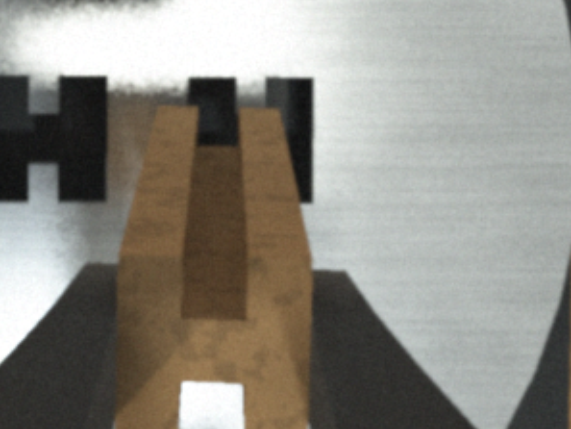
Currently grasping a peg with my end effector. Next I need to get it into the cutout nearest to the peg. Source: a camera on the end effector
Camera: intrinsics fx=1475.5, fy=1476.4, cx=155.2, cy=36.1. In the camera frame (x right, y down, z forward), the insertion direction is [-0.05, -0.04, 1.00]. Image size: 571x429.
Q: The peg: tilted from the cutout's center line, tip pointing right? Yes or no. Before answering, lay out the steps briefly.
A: Tip at (217, 166)
50 mm back along its center line: (215, 240)
If it were straight, that would be at (250, 212)
The difference has a component of 34.9 px left
At about 7.25 px/mm, that's 34.9 / 7.25 = 4.8 mm
Its back end leans asin(4.8 / 50) = 6° that way, so its tip points right
Final answer: Yes

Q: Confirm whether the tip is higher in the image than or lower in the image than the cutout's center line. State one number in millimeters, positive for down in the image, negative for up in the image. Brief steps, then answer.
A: Tip at (217, 166), cutout at (250, 139)
Gap along the axis ≈ 6.7 mm
Pushed straight in, it lands at (213, 161)
Its miss has a component of 21.6 px down in the image
Scale that way ≈ 5.68 px/mm
Offset = 21.6 / 5.68 = 3.8 mm
Final answer: 3.8

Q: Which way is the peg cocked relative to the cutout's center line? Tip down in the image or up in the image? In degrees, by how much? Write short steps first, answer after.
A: Tip at (217, 166)
50 mm back along its center line: (215, 240)
If it were straight, that would be at (250, 212)
The difference has a component of 28.6 px down in the image
At about 7.24 px/mm, that's 28.6 / 7.24 = 4.0 mm
Its back end leans asin(4.0 / 50) = 5° that way, so its tip points up in the image
Final answer: Up, 5 deg

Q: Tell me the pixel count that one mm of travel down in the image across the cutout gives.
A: 5.7

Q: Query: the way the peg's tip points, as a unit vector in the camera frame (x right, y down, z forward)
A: [0.05, -0.12, 0.99]
